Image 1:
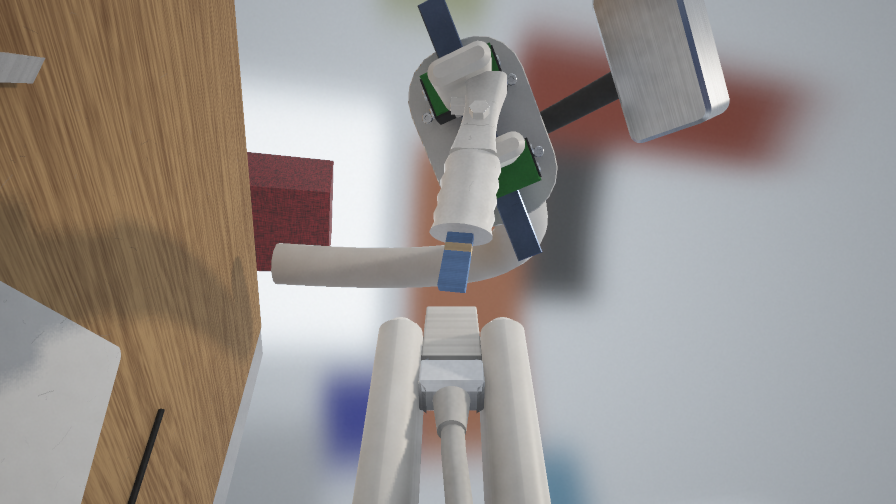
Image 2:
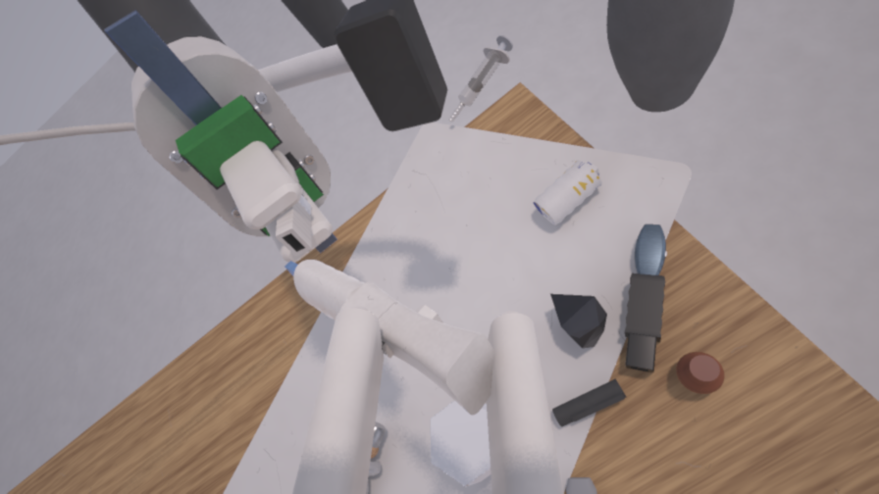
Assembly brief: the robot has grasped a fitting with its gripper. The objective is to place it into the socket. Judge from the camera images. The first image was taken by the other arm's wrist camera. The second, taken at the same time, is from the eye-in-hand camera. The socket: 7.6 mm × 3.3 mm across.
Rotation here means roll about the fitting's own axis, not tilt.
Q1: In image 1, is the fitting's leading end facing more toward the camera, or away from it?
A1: Toward
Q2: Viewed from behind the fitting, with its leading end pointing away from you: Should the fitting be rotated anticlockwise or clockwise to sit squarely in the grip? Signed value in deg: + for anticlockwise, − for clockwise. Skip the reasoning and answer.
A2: -36
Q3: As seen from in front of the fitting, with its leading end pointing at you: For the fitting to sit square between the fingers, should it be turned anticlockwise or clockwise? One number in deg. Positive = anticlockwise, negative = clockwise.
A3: 36
